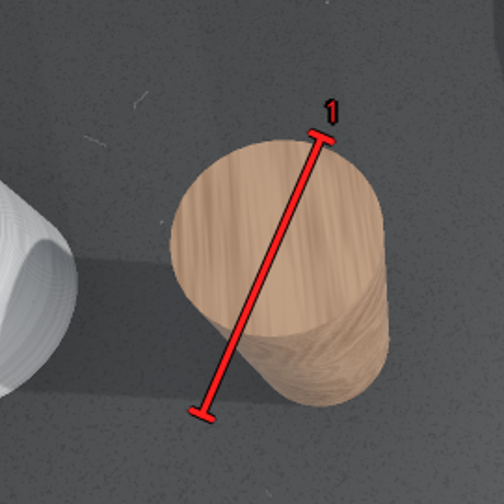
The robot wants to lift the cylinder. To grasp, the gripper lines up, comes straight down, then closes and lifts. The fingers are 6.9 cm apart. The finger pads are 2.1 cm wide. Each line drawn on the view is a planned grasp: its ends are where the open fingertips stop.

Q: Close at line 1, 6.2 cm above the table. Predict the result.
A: It's held firmly, and lifts cleanly.
